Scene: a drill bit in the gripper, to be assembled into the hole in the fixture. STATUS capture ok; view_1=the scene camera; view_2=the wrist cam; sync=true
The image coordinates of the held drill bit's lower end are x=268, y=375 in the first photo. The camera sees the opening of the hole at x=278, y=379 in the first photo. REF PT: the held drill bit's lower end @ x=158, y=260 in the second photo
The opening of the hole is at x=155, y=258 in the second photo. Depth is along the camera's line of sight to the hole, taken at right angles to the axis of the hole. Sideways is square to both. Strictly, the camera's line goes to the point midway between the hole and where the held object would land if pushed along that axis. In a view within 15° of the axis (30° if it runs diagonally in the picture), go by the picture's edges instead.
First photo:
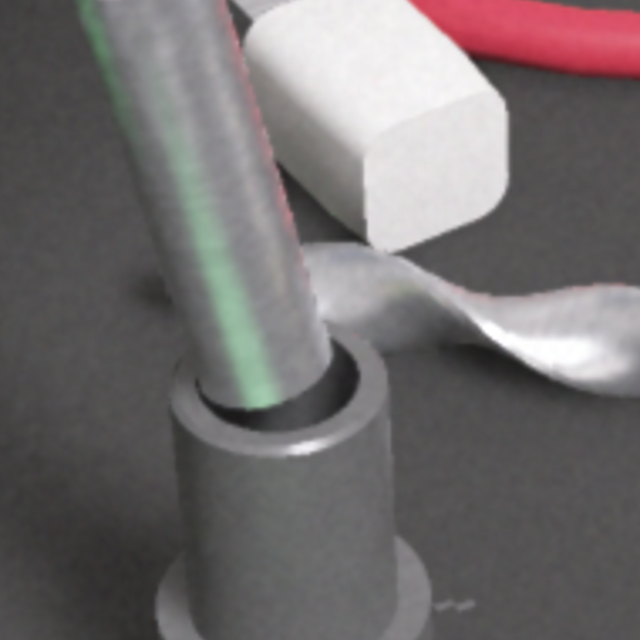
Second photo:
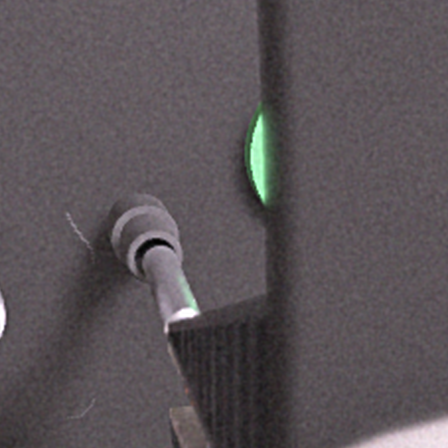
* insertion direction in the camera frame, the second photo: [-0.09, -0.07, 0.99]
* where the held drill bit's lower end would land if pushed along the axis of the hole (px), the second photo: x=158, y=259

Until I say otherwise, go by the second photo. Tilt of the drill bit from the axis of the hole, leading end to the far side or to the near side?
near side

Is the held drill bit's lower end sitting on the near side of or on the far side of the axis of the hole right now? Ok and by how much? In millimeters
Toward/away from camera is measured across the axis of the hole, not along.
0.5 mm to the far side

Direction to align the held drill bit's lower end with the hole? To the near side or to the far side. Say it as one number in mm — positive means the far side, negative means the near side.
-0.5
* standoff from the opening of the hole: 0.8 mm
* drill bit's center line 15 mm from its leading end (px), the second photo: x=171, y=291
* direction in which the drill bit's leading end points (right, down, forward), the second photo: [-0.12, -0.26, 0.96]
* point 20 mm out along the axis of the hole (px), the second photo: x=168, y=284
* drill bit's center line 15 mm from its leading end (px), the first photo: x=203, y=171

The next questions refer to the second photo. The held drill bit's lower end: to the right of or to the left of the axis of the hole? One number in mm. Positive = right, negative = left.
+0.5
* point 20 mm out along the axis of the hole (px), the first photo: x=258, y=107
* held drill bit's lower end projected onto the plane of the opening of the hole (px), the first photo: x=269, y=385
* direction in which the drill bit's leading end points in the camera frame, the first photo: [0.16, 0.76, 0.63]
